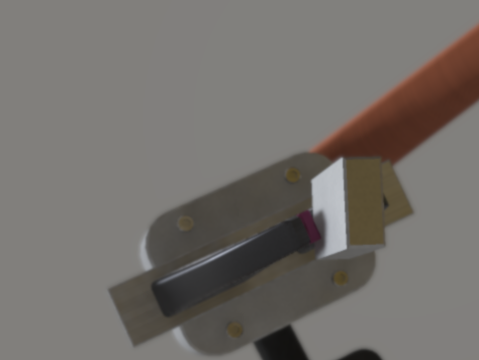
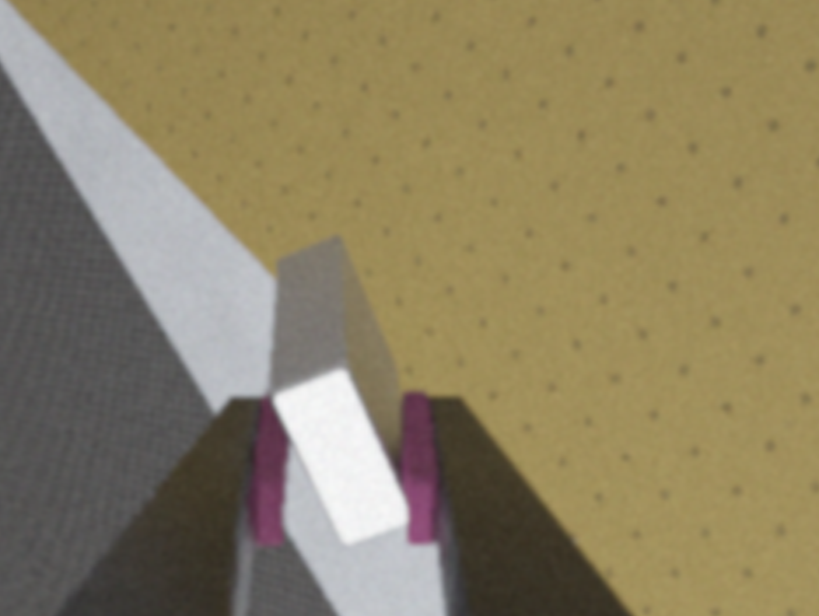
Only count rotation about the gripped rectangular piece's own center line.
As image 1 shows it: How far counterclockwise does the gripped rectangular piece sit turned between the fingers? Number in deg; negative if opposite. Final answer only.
-23
